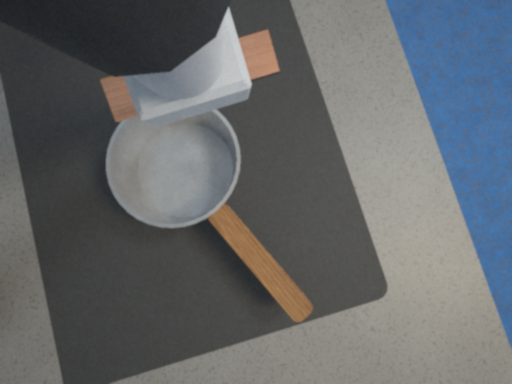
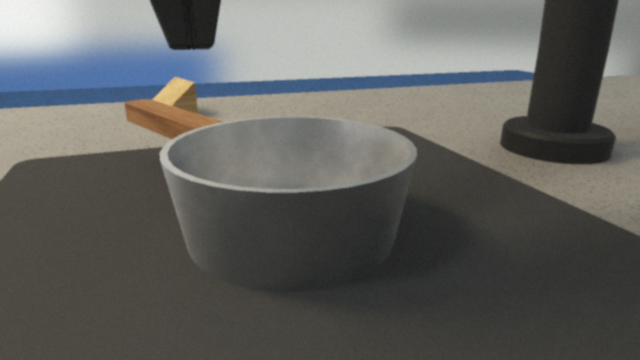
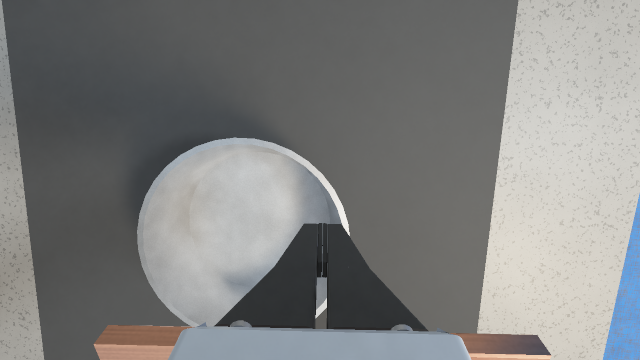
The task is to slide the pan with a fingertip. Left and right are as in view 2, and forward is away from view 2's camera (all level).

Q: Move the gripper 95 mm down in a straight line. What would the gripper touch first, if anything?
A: The pan
